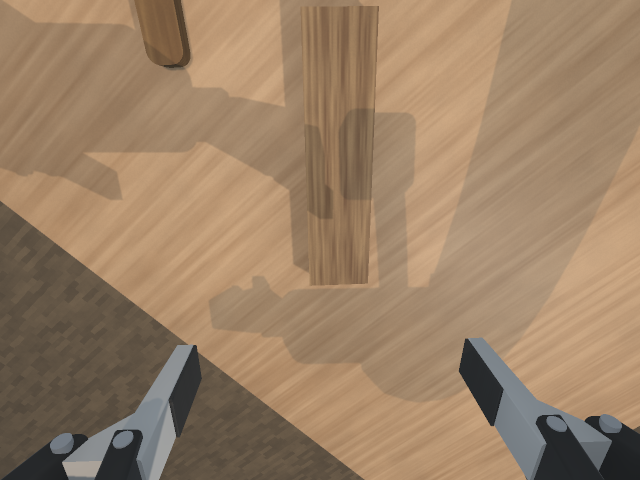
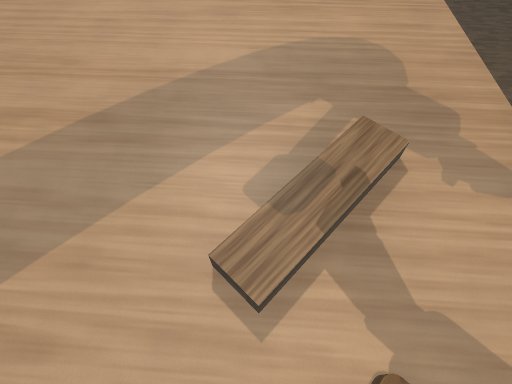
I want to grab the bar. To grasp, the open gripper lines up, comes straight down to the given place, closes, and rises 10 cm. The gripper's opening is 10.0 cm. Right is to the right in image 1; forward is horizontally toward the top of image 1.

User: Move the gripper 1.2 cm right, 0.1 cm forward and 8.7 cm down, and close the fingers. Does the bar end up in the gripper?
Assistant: Yes

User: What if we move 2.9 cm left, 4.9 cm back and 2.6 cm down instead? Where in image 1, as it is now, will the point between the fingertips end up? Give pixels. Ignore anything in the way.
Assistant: (269, 401)

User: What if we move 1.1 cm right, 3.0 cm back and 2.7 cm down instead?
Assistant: (349, 369)

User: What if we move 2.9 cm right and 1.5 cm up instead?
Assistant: (420, 384)

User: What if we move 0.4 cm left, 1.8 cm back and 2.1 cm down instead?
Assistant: (320, 358)

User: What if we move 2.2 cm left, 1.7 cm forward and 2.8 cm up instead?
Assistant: (264, 381)

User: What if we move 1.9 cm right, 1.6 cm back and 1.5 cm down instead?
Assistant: (373, 362)

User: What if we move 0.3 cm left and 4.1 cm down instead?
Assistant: (319, 300)

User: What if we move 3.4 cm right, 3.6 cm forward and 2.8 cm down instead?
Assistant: (408, 241)
